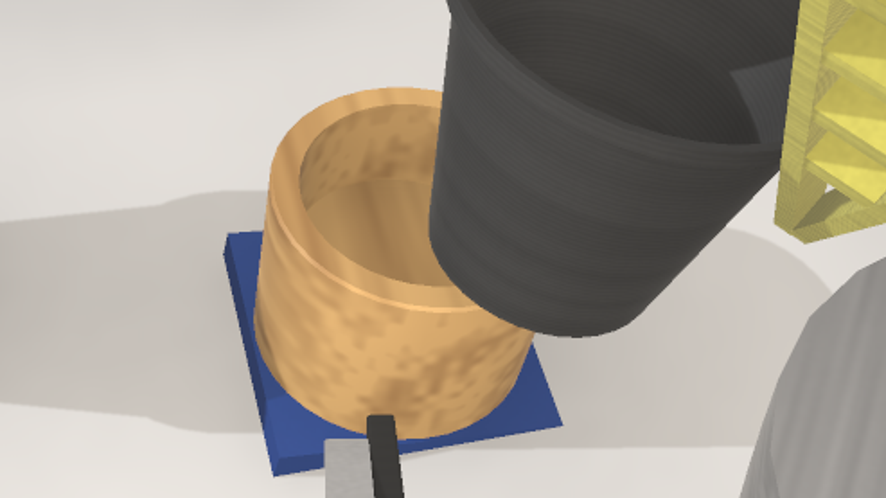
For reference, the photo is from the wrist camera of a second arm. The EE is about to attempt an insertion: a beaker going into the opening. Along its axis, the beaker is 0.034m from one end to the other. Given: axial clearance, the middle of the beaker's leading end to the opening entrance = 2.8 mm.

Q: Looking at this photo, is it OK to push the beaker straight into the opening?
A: No. Tilt the beaker's tail end 4° left and 5° towards the camera, pivoting on its leading end. Shift the beaker 15.9 mm left and 6.8 mm away from the camera. Then push it straight in.
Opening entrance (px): [423, 190]
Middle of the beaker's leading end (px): [541, 248]
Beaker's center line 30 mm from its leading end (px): [639, 40]
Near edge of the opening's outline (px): [393, 279]
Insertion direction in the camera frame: [-0.12, 0.55, 0.82]
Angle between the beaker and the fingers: 37°
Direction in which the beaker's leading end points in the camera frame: [-0.21, 0.59, 0.78]
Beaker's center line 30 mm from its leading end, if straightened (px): [616, 47]
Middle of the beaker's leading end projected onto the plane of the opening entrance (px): [536, 264]
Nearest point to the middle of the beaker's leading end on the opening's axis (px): [427, 174]
